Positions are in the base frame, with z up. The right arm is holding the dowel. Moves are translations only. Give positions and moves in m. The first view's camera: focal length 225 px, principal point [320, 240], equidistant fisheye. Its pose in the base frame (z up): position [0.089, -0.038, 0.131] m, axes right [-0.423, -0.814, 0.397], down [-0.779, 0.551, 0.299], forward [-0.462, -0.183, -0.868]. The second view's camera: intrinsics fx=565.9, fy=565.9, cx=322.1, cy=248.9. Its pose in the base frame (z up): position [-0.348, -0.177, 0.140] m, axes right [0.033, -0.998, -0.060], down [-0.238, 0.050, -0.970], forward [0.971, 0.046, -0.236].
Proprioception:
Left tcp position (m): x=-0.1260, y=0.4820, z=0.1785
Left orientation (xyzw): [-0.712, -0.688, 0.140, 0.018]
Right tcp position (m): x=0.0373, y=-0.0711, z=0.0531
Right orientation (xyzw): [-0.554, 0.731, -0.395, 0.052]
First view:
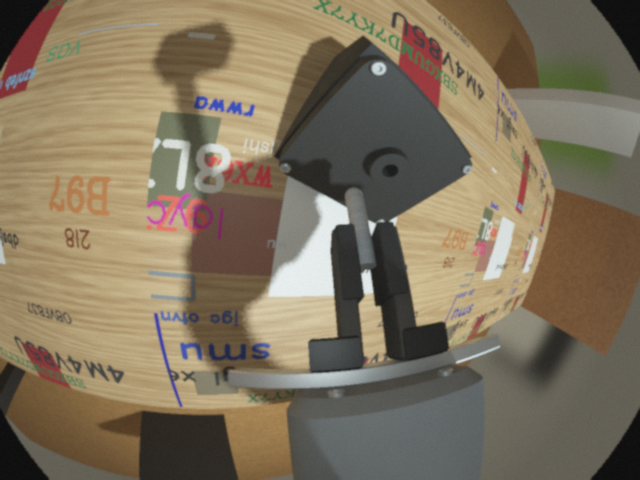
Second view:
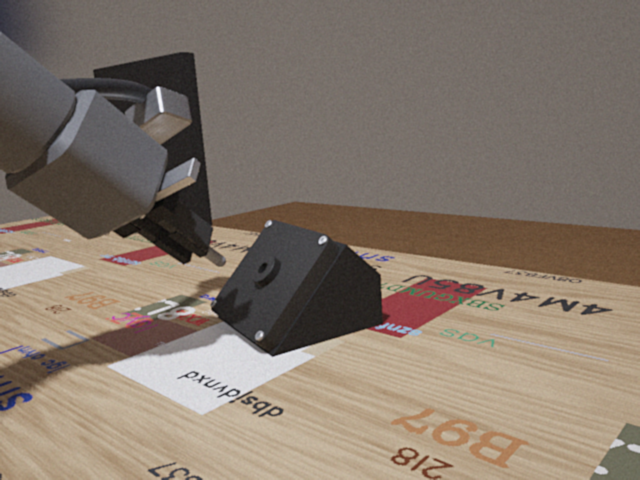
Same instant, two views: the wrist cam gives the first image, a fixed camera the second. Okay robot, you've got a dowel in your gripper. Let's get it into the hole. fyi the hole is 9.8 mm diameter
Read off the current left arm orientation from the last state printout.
[-0.712, -0.688, 0.140, 0.018]
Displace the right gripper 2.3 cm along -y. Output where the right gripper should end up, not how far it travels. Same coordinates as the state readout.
x=0.0373, y=-0.0941, z=0.0531
